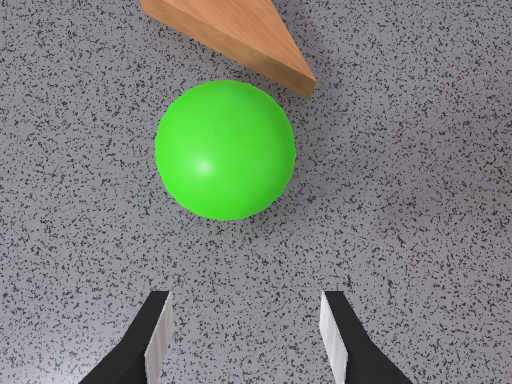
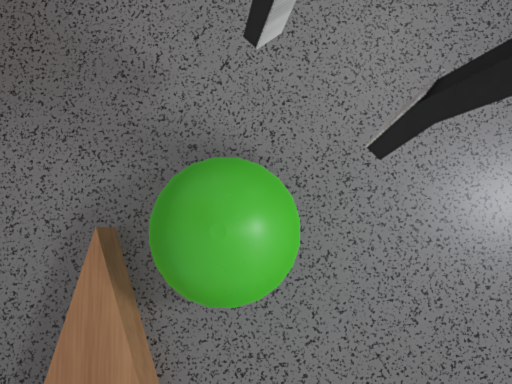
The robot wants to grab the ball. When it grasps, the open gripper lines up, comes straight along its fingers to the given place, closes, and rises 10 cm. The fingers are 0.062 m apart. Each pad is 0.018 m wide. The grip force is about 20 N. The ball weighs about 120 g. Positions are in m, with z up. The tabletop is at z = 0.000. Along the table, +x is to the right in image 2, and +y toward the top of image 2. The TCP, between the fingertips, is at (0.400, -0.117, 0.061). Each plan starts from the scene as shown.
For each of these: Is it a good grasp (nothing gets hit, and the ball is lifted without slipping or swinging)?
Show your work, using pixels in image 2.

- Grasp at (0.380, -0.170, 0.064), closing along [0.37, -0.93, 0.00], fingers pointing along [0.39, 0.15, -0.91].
Open fingertips: (250, 138) and (306, 277)
Their height above the table: 0.064 m
Way in: clear.
The fingers overlap it by 0.011 m from their tips.
They meet a corner or a slope.
That's too steep for friction to hold.
Answer: No

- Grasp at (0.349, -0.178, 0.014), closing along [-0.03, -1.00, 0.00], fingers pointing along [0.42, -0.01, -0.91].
Open fingertips: (212, 284) and (217, 171)
Their height above the table: 0.014 m
Way in: a finger hits the ball at (186, 296).
Answer: No
